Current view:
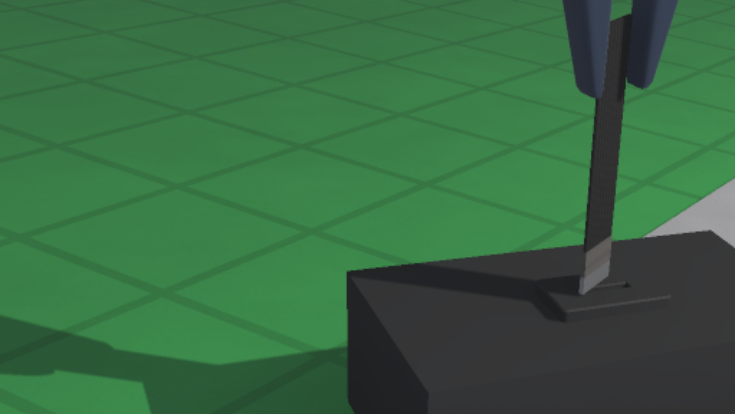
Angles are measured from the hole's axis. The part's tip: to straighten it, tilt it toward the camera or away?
Toward, by 3.5°.
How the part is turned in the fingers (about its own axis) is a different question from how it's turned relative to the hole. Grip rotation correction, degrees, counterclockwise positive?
-19.1°
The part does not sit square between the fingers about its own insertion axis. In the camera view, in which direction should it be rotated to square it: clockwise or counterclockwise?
Clockwise
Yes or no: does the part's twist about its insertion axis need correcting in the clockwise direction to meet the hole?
Yes
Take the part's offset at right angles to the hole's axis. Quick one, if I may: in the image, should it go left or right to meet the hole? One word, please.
right
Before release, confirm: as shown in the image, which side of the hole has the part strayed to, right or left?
Left
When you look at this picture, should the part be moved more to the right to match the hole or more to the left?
right
